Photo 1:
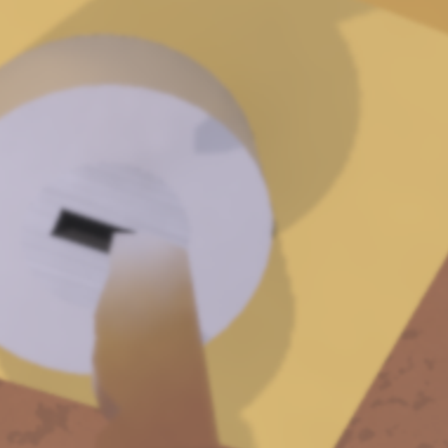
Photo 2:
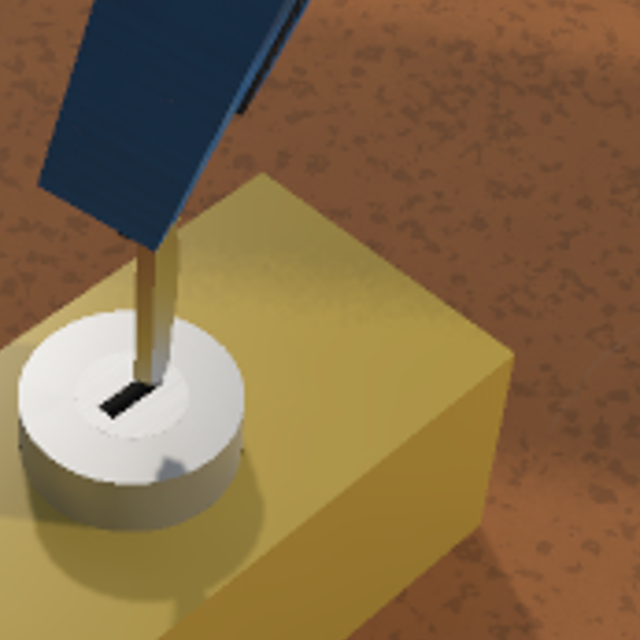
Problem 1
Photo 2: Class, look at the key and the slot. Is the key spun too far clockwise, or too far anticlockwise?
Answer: anticlockwise
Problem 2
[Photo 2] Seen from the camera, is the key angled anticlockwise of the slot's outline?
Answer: Yes
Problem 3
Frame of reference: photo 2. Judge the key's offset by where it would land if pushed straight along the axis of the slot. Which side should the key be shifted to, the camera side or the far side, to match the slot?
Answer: The far side, 3 mm.
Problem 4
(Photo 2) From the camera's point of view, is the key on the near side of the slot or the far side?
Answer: The near side.
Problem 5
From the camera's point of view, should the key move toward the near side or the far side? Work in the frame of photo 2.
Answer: Toward the far side.
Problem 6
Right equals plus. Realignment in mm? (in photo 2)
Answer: -3 mm
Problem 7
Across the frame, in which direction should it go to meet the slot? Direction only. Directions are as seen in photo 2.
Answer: left
